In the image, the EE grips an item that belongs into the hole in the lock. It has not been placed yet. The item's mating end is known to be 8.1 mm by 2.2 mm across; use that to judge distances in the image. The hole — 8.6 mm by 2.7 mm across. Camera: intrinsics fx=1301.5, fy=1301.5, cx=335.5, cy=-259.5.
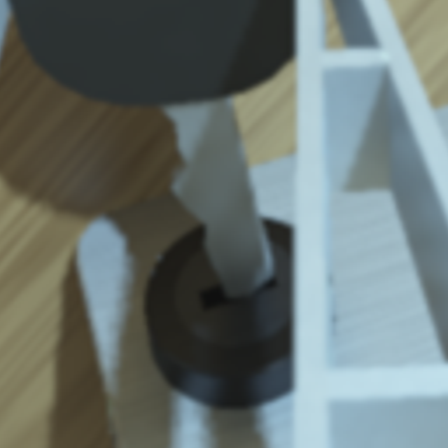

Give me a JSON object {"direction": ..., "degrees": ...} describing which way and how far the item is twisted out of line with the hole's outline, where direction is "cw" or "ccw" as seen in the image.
{"direction": "cw", "degrees": 19}
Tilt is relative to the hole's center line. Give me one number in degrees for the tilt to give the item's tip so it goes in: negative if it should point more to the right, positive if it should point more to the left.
+5°
